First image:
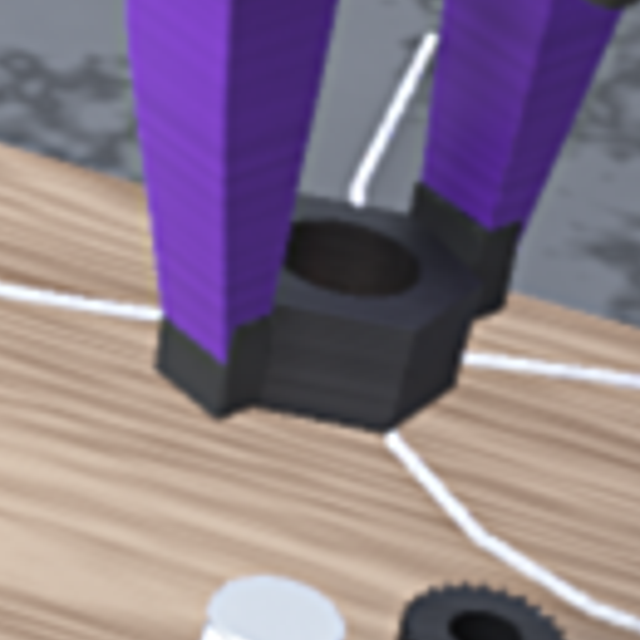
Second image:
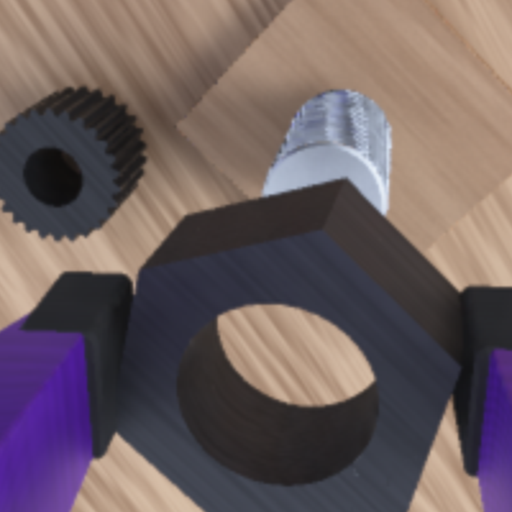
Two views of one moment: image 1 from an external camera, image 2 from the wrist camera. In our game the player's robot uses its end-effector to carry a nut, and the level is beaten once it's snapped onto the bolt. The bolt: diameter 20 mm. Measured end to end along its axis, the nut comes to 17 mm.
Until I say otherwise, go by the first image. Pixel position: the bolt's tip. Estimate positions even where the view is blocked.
(277, 616)
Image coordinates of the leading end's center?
(319, 362)
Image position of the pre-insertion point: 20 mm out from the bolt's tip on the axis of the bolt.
(300, 506)
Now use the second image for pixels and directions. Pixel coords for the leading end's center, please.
(304, 327)
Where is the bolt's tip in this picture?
(323, 204)
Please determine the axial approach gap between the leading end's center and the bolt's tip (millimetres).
45.3 mm
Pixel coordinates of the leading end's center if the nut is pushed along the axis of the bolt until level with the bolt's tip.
(333, 207)
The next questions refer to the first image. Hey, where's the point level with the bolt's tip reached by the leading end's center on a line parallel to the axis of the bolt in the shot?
(267, 617)
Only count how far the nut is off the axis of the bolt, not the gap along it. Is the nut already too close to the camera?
Yes
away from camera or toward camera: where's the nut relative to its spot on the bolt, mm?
toward camera, 0.8 mm
